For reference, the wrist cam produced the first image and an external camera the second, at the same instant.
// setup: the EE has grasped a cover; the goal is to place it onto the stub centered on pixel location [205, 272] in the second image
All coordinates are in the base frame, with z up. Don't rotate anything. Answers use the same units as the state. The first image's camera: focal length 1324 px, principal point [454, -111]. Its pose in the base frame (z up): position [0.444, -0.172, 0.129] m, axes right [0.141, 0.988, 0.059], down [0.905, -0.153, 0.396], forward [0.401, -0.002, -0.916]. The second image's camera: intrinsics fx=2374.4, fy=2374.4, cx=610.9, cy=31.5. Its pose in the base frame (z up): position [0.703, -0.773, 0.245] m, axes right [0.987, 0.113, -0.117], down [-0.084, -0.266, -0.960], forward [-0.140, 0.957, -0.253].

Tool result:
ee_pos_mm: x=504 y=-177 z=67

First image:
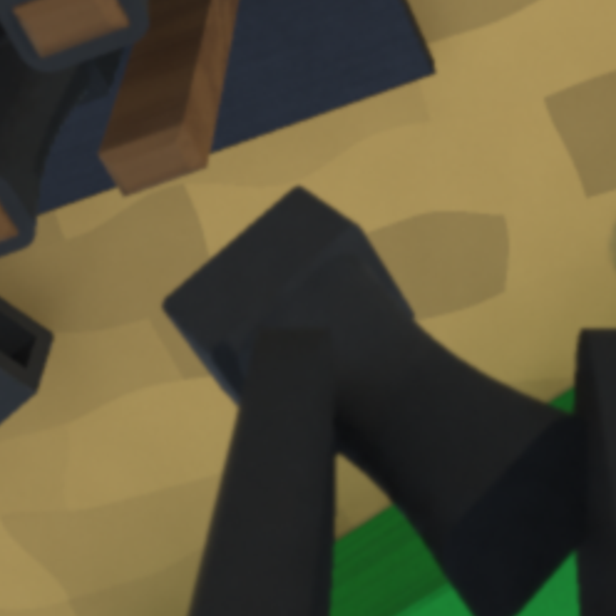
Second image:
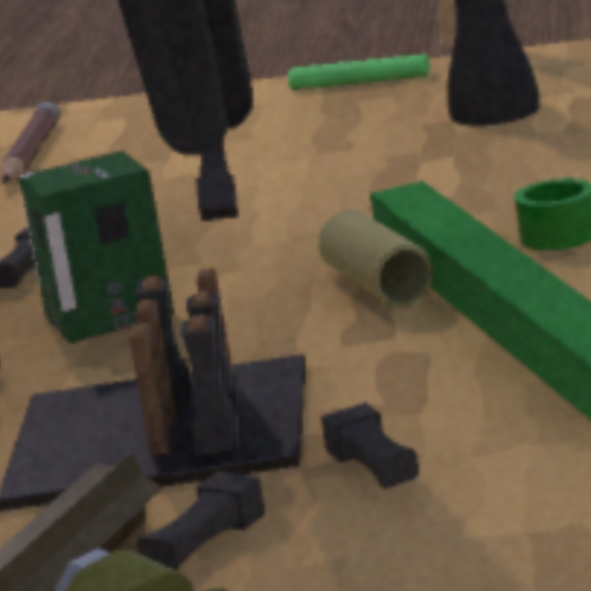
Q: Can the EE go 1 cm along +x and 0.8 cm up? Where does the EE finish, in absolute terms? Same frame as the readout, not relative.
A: x=514 y=-177 z=75
